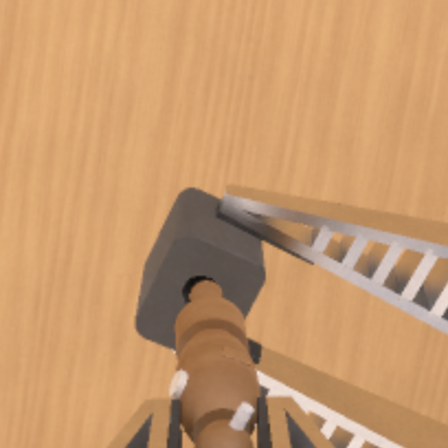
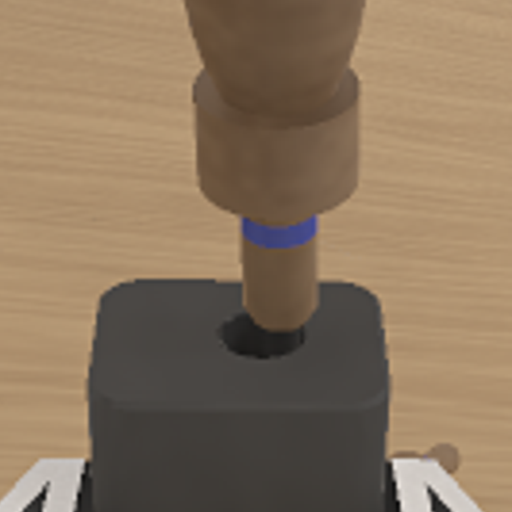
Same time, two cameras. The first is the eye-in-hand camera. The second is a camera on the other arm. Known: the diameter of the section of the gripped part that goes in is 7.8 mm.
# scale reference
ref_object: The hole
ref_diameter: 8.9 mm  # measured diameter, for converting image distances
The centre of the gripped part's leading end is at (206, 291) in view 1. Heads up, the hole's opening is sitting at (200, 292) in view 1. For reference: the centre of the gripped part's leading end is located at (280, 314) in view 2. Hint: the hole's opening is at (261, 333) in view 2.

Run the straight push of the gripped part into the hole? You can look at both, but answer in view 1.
Not yet. Tilt the gripped part's rear end 3° to the left and 4° toward the viewer, pivoting on its leading end. Shift the gripped part 1.3 mm to the left and 1.5 mm away from the viewer. Then guide it straight in.
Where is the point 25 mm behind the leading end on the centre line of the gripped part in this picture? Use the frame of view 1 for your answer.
(212, 345)
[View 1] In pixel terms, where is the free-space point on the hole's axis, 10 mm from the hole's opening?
(200, 310)
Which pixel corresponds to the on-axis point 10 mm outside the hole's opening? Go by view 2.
(263, 251)
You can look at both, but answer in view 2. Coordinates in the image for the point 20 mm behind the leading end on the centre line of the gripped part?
(277, 150)
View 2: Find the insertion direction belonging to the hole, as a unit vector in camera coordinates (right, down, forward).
[-0.05, 0.84, 0.53]
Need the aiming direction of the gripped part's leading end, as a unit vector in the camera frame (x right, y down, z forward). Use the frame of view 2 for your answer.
[-0.01, 0.80, 0.60]
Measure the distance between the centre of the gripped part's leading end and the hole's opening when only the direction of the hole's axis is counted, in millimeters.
2.8 mm
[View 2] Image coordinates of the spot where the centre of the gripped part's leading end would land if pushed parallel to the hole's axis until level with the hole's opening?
(280, 336)
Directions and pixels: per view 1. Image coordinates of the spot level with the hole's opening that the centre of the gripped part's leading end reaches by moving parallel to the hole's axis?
(206, 286)
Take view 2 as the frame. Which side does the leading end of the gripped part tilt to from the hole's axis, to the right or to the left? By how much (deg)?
right, 2°
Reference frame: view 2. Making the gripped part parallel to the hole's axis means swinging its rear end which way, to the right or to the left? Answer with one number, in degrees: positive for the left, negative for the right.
-2
